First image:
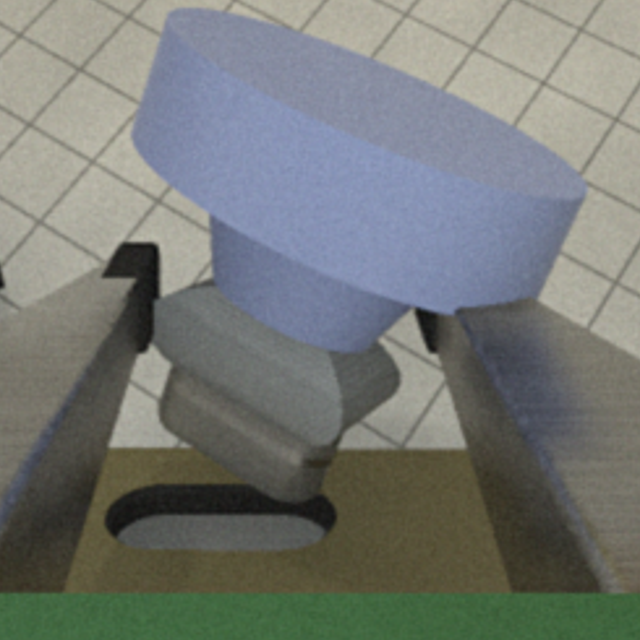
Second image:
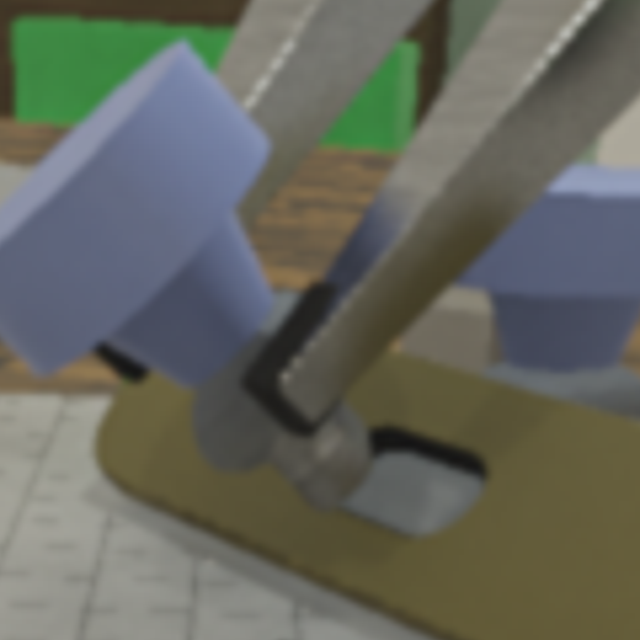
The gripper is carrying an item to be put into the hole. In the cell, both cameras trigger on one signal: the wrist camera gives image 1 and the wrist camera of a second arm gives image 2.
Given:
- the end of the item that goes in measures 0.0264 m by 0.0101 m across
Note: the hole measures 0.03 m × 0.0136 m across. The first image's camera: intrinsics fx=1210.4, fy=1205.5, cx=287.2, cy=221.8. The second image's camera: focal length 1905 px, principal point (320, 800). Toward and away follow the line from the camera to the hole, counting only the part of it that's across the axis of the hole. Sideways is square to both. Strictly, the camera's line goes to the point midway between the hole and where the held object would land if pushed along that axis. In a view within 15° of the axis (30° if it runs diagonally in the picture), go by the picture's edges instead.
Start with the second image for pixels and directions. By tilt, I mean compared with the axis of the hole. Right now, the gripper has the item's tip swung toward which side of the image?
Right
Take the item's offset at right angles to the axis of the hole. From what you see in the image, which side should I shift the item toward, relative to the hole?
The right
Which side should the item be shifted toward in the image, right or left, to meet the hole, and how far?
Right, 6 mm
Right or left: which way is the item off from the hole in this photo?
It's off to the left.
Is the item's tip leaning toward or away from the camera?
It's leaning toward the camera.
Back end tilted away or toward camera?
away
